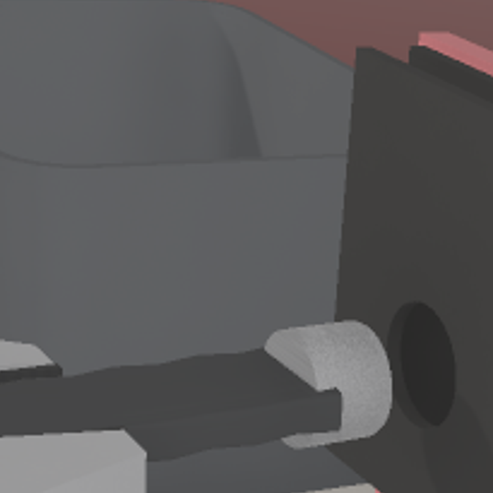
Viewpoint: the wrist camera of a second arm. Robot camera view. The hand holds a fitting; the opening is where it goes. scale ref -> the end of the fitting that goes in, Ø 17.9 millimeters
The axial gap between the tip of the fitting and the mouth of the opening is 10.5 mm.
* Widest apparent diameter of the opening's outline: 129 px
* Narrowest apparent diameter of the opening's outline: 68 px
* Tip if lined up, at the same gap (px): (363, 374)
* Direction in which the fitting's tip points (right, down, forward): [0.83, -0.20, 0.52]
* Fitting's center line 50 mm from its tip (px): (53, 425)
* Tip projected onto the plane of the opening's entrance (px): (419, 369)
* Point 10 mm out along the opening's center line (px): (365, 373)
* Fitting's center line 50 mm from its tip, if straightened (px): (53, 423)
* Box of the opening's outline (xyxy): [386, 301, 456, 429]
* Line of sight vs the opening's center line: 58°
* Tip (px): (362, 378)
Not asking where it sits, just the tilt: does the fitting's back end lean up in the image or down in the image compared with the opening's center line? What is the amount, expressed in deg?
0°
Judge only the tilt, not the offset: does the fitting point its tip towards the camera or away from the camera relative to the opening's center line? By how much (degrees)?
0°
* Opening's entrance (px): (420, 365)
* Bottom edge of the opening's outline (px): (429, 429)
